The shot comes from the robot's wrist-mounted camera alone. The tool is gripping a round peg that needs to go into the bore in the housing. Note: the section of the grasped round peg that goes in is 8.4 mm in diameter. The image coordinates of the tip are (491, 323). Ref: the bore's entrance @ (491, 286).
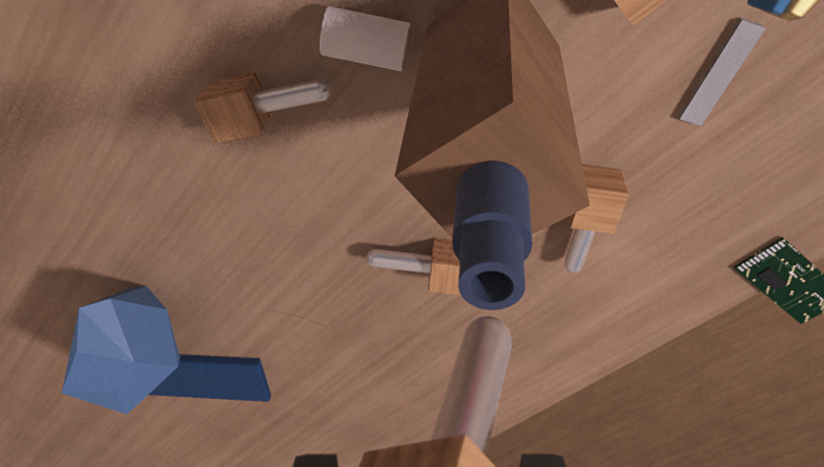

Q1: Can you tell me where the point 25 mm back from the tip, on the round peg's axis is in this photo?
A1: (458, 445)

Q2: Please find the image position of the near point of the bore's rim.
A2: (491, 270)

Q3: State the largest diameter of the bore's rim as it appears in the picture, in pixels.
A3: 44 px

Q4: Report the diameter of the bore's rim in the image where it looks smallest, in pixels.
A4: 32 px

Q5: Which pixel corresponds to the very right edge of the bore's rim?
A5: (513, 287)

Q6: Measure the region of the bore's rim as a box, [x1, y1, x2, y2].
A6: [469, 270, 513, 302]

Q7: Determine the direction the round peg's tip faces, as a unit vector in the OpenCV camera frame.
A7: [0.28, -0.62, 0.74]

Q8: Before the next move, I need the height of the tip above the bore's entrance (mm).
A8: 17 mm

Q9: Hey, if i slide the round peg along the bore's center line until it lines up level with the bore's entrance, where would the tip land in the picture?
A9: (492, 259)

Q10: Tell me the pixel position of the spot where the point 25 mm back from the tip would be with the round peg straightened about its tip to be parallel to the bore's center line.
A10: (491, 450)

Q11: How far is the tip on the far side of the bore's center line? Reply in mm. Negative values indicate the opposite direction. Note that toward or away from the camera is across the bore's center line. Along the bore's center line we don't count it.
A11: -7
